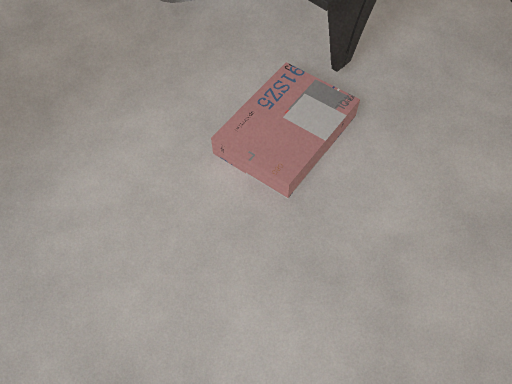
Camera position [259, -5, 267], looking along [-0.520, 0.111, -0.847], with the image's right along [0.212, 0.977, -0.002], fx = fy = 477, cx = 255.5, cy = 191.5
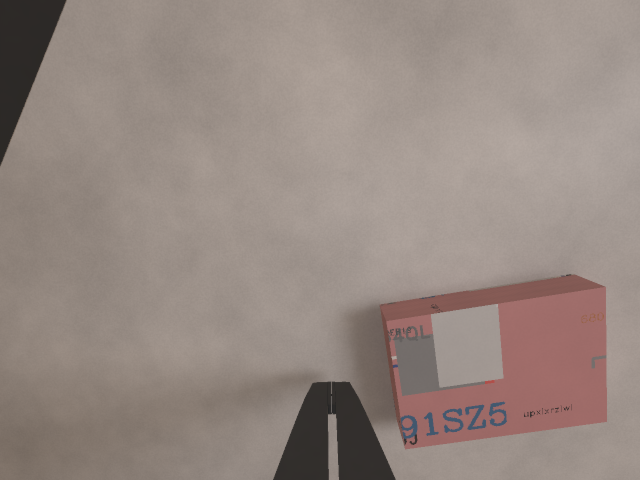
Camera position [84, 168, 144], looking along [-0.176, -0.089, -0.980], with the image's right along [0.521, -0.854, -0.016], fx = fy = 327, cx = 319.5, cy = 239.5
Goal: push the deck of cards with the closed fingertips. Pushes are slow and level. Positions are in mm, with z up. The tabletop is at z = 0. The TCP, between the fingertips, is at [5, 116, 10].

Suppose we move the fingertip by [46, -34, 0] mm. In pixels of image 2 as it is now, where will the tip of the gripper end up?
[451, 344]

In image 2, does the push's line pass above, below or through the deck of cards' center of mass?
Above it

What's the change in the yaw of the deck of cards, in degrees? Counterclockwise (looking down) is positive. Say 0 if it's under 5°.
-15
